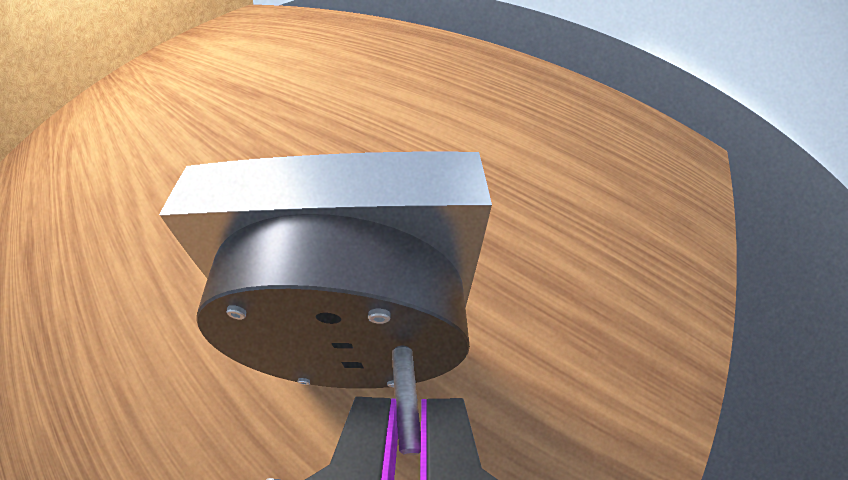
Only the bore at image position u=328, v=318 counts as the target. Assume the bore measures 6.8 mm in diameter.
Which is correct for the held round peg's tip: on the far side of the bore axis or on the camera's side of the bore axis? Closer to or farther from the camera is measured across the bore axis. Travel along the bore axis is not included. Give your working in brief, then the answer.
Tip at (401,348), bore at (328,318)
Gap along the axis ≈ 1.6 mm
Pushed straight in, it lands at (401,343)
Its miss has a component of 21.3 px away from the camera
Scale that way ≈ 1.37 px/mm
Offset = 21.3 / 1.37 = 15.5 mm
=> far side
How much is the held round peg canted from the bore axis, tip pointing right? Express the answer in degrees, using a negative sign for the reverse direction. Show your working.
Tip at (401,348)
30 mm back along its center line: (410,446)
If it were straight, that would be at (403,448)
The difference has a component of 5.3 px right
At about 3.76 px/mm, that's 5.3 / 3.76 = 1.4 mm
Its tail end leans asin(1.4 / 30) = 3° that way, so its tip points left
=> -3
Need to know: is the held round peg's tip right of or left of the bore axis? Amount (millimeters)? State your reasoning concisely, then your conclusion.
Tip at (401,348), bore at (328,318)
Gap along the axis ≈ 1.6 mm
Pushed straight in, it lands at (401,343)
Its miss has a component of 74.0 px right
Scale that way ≈ 3.57 px/mm
Offset = 74.0 / 3.57 = 20.7 mm
=> right, 20.7 mm
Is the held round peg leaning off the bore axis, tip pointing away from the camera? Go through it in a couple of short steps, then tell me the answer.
If it were straight, the held round peg would be seen about 70° from end-on
It's seen about 63° from end-on
Its tail end leans 70 - 63 = 7° towards the camera, so its tip points away from the camera
=> yes
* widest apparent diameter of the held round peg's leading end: 13 px
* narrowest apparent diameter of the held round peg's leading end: 6 px
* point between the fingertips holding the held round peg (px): (409,416)
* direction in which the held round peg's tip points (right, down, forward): [-0.11, -0.70, 0.71]
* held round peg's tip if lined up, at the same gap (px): (327,323)
